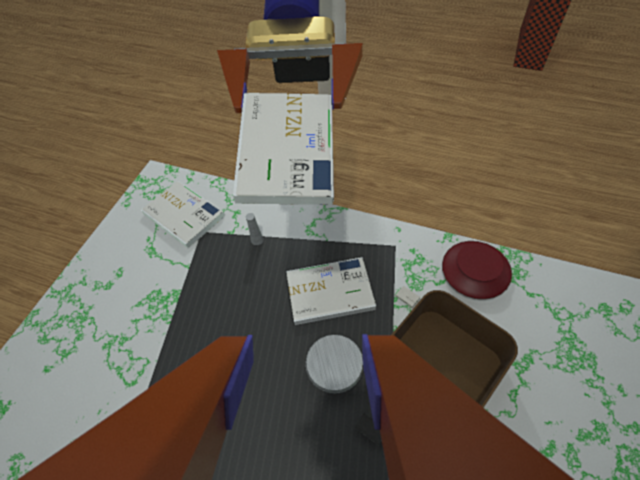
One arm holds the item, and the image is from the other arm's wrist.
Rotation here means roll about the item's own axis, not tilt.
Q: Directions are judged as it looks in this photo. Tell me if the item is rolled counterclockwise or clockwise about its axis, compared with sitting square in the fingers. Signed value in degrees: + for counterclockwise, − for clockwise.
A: -5
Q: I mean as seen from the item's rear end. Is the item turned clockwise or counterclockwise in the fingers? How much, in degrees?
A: 5° counterclockwise
